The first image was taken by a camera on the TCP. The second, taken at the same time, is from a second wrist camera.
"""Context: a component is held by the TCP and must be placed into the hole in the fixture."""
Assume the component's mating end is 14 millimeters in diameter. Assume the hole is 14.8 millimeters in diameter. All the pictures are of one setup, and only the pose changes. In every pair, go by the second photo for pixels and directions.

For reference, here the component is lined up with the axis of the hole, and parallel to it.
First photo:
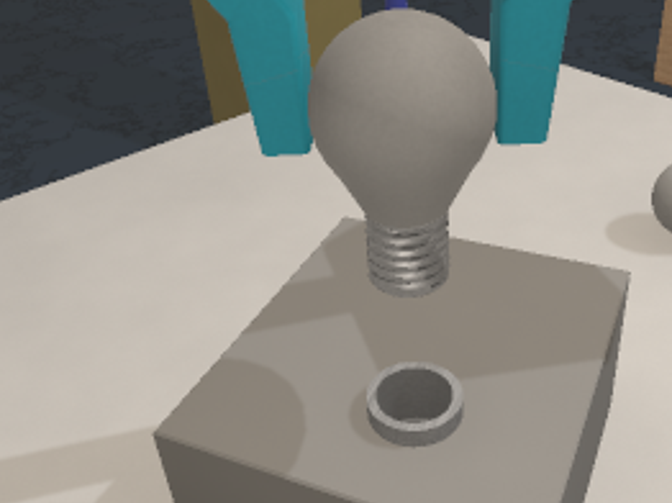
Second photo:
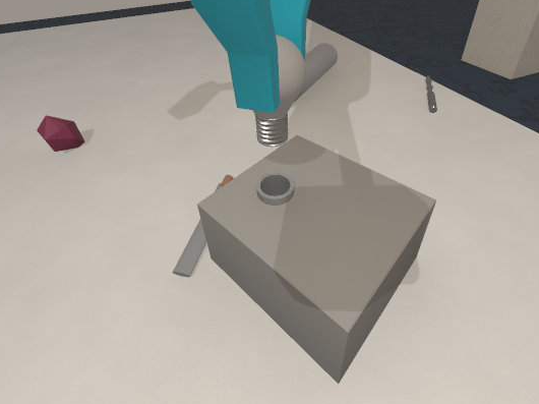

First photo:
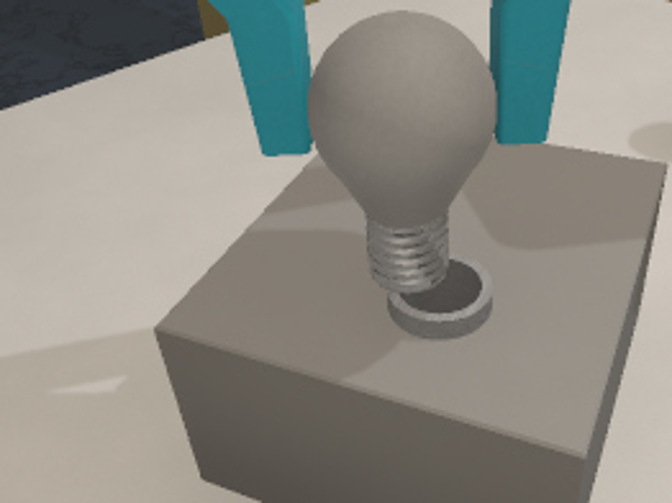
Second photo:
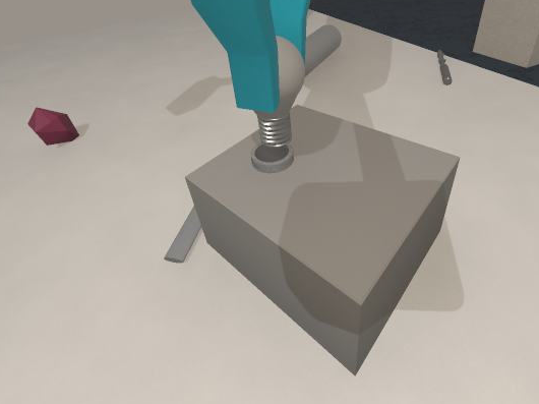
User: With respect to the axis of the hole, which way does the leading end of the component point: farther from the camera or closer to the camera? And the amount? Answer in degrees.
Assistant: 0°
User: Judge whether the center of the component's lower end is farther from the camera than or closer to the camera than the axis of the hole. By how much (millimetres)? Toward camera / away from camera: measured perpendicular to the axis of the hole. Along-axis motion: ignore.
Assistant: farther, 4.5 mm
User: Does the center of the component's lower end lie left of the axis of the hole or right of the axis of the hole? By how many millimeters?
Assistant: right, 2.8 mm
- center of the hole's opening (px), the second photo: (271, 151)
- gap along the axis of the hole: 3.2 mm

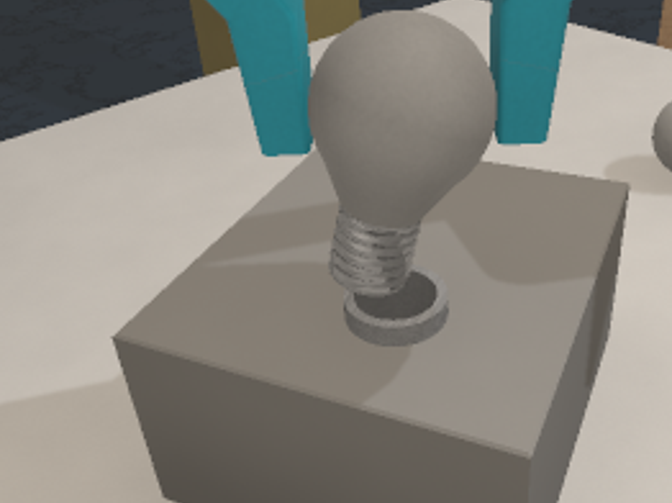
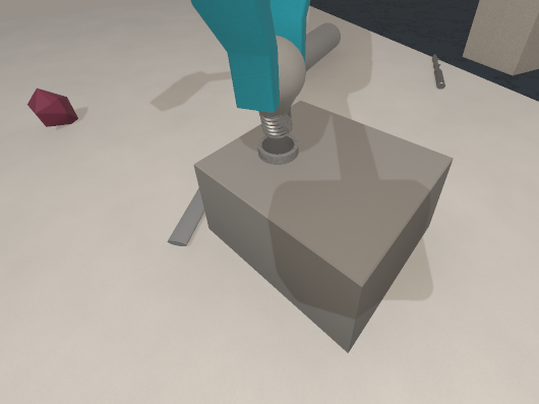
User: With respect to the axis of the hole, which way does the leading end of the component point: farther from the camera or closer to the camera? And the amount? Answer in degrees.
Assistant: farther, 12°
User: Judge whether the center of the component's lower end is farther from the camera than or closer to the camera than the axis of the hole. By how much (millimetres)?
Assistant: farther, 4.7 mm
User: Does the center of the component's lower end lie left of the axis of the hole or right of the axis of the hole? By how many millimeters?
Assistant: right, 0.2 mm
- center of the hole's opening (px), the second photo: (277, 144)
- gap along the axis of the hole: 5.6 mm

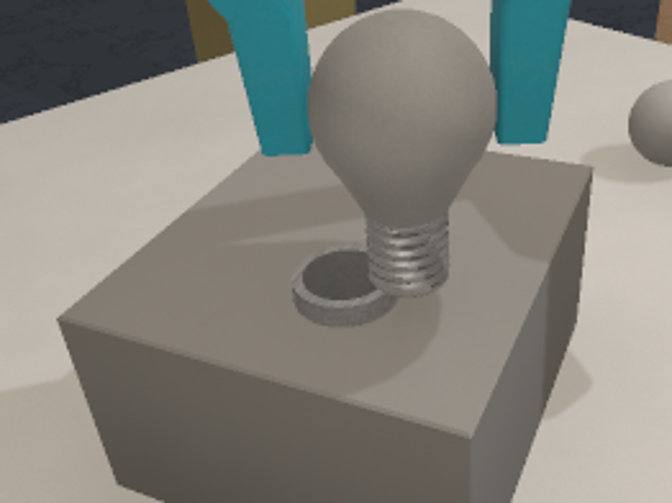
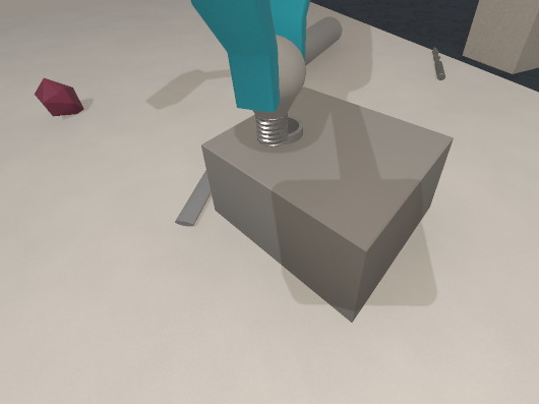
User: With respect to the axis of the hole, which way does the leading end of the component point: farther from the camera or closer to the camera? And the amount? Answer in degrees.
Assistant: 0°
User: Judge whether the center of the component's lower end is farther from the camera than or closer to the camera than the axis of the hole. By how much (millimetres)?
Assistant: closer, 10.1 mm
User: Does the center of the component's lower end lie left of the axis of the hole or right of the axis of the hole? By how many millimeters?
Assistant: left, 4.9 mm
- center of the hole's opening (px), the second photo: (283, 125)
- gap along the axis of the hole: 0.2 mm

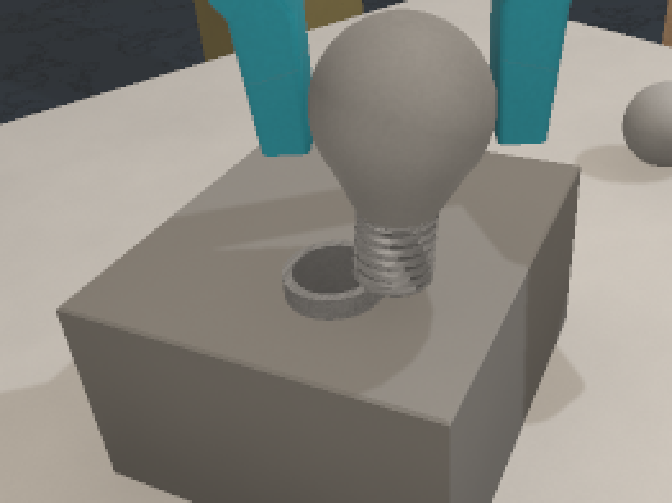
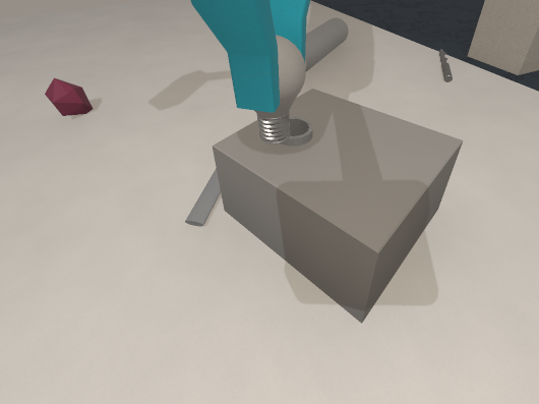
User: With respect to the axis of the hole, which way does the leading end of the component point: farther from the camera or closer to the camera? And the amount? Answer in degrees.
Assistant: farther, 5°
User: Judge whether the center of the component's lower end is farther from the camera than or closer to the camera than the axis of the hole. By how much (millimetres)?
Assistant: closer, 8.6 mm
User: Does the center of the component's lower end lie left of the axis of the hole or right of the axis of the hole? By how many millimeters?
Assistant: left, 8.3 mm
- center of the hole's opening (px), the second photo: (293, 127)
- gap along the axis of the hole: 1.9 mm
